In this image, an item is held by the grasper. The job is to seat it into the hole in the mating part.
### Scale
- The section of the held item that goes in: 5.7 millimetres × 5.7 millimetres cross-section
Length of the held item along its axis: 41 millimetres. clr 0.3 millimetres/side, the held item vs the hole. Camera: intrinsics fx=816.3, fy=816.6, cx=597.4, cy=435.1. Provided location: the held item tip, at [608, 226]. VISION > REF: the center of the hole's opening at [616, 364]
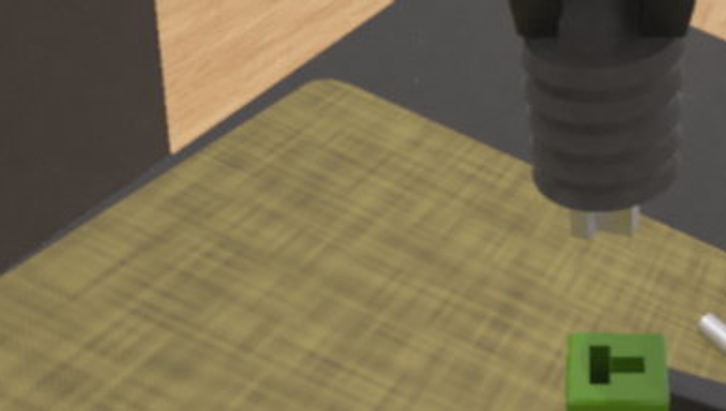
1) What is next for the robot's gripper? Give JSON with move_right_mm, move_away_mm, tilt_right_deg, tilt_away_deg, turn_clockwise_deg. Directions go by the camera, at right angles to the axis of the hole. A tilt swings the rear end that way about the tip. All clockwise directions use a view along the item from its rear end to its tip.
{"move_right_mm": 1.2, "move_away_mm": -3.5, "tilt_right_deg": 2, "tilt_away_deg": 0, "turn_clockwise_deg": -20}
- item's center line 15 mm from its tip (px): [603, 79]
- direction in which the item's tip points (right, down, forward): [0.04, 0.64, 0.76]
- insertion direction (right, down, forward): [0.00, 0.64, 0.77]
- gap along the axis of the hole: 16 mm
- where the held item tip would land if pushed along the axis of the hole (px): [606, 342]
